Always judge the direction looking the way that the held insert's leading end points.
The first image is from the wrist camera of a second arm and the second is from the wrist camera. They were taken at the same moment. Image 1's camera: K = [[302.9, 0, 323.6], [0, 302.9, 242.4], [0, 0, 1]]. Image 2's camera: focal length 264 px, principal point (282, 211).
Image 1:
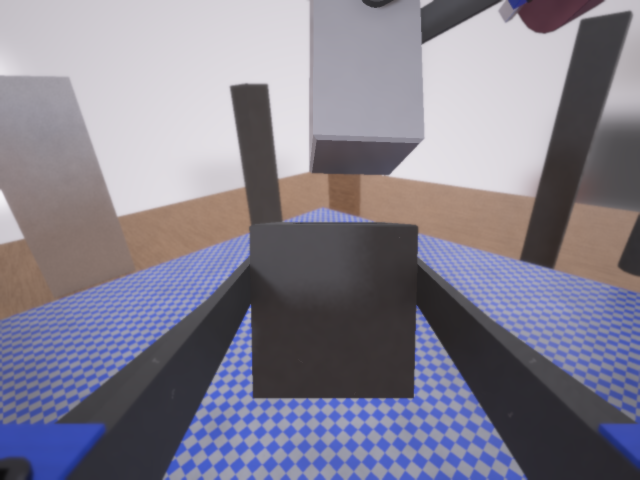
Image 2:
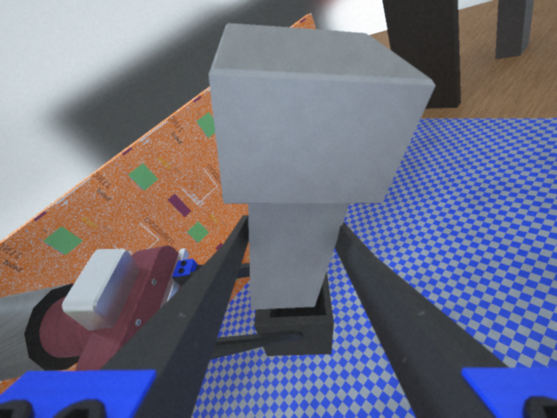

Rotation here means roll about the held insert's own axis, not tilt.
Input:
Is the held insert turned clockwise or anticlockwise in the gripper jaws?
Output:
Anticlockwise

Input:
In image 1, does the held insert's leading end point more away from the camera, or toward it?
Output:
Toward

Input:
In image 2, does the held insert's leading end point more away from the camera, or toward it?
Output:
Away

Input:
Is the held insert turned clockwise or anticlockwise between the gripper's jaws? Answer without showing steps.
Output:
Anticlockwise
